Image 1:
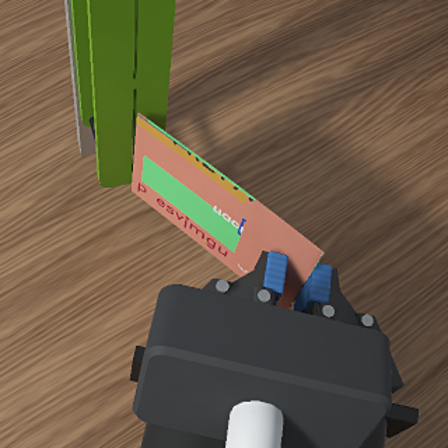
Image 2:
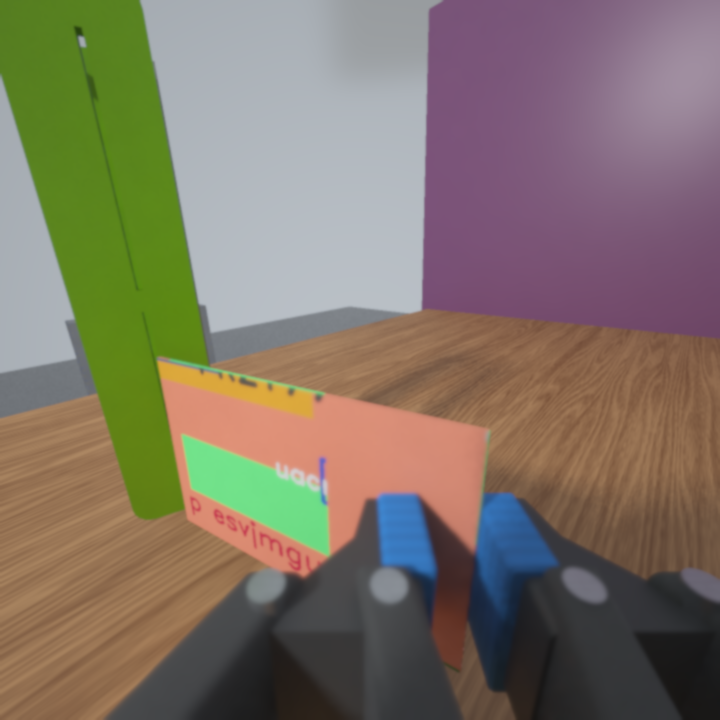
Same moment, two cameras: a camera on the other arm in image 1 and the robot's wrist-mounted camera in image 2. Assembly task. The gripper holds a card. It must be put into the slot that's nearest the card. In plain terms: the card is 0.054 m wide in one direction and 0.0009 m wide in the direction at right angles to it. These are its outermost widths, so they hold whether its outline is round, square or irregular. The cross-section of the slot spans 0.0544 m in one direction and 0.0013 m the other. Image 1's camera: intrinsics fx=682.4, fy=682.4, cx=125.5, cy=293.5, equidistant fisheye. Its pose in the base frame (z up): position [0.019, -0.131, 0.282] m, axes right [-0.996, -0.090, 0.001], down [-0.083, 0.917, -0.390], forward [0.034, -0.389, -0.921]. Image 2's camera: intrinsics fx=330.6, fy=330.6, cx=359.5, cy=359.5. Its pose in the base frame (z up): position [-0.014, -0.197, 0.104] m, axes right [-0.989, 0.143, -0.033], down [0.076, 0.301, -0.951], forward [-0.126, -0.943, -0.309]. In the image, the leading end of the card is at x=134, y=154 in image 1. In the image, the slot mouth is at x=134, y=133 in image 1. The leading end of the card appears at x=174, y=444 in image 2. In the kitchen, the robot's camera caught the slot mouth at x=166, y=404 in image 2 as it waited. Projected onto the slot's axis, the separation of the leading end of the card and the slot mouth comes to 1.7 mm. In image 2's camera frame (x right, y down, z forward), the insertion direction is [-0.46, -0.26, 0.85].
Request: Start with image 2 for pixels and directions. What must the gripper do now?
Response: Swing the card's tail end 33 degrees to the left and 7 degrees away from the viewer, pivoting on its tip. Turn it 2 degrees anticlockwise, as seen from its tail end. Shift the card 3 mm to the left and 12 mm toward the viewer. Then push it straight in.
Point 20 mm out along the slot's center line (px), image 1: x=147, y=174
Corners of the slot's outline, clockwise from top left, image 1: x=133, y=91, x=136, y=90, x=134, y=169, x=131, y=170
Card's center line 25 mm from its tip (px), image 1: x=181, y=190
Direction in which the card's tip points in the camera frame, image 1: [-0.74, -0.62, 0.25]
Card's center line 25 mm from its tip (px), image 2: x=233, y=468
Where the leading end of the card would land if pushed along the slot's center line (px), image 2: x=174, y=441
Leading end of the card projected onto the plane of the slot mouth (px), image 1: x=133, y=151
